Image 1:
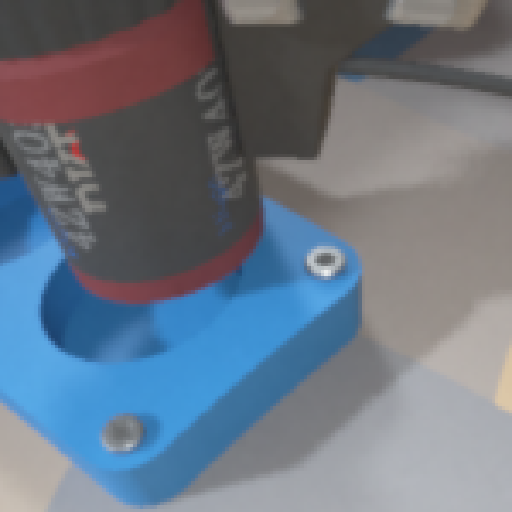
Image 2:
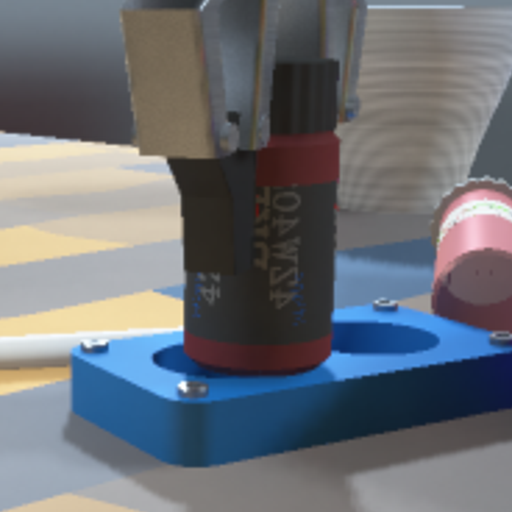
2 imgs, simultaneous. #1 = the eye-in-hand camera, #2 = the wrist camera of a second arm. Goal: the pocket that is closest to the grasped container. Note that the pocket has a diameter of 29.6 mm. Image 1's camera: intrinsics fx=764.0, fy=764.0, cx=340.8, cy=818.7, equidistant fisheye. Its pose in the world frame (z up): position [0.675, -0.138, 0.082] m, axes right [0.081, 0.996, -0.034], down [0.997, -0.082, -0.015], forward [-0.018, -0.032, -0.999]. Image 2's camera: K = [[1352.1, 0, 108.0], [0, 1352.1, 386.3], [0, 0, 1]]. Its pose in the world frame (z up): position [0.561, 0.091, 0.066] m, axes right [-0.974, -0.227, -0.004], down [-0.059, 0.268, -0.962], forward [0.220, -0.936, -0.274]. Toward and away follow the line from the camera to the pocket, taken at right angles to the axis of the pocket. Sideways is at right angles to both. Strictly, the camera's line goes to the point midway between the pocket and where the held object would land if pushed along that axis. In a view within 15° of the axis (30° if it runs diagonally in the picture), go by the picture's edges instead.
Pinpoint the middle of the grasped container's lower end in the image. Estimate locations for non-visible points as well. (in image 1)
(169, 241)
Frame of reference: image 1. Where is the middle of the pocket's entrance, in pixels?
(137, 281)
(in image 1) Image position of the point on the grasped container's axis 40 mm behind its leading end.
(92, 20)
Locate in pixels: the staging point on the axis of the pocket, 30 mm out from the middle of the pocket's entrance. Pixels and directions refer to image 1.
(72, 129)
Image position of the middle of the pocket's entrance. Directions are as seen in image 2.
(227, 358)
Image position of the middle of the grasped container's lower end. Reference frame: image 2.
(256, 360)
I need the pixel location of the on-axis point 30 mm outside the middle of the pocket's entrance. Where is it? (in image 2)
(230, 205)
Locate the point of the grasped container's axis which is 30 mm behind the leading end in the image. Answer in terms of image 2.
(261, 203)
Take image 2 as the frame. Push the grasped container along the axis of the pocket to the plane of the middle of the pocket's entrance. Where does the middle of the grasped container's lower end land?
(256, 366)
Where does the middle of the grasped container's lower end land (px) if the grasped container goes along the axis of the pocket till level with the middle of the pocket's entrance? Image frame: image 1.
(170, 245)
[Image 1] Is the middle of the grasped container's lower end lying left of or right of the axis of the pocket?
Right
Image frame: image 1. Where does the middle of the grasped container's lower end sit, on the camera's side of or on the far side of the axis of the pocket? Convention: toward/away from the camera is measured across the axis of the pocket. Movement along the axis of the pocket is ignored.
Far side
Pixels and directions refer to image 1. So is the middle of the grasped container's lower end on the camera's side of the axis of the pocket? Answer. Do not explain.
No
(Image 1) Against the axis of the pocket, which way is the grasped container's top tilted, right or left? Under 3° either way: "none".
none
